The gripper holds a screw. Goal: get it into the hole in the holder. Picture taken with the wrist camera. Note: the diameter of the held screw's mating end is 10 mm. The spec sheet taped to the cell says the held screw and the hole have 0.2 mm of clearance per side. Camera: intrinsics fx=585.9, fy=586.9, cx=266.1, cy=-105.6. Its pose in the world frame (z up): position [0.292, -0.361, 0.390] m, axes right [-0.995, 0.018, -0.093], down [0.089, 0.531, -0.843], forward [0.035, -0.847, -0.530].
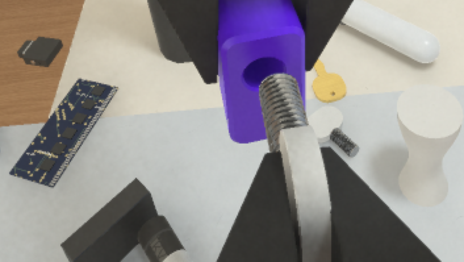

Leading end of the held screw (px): (277, 87)
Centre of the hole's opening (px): (264, 74)
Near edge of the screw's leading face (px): (273, 73)
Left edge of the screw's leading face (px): (259, 92)
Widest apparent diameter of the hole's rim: 41 px
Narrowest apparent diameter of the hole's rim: 29 px
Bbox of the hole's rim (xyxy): [243, 59, 284, 89]
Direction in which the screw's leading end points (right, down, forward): [-0.15, -0.42, 0.89]
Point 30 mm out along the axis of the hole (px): (295, 181)

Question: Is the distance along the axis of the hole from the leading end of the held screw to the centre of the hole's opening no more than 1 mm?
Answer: No
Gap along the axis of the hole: 4.1 mm
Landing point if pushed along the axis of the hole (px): (274, 75)

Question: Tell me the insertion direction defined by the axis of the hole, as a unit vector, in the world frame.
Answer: [0.20, -0.98, -0.04]

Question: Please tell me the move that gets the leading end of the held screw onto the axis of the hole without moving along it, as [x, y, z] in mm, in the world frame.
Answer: [2.4, 0.5, 1.0]

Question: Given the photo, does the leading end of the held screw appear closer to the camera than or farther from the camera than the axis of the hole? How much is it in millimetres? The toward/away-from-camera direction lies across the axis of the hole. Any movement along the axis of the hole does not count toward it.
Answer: 1.2 mm farther

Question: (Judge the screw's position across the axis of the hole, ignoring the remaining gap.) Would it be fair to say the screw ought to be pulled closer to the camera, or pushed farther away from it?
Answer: pulled

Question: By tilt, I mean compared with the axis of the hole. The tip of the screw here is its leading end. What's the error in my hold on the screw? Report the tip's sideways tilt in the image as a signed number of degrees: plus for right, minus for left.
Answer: 3°

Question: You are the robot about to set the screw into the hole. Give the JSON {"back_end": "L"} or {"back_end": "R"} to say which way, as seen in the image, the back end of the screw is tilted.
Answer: {"back_end": "L"}

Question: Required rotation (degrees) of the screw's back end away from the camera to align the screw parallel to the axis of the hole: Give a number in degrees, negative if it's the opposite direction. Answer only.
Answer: 4
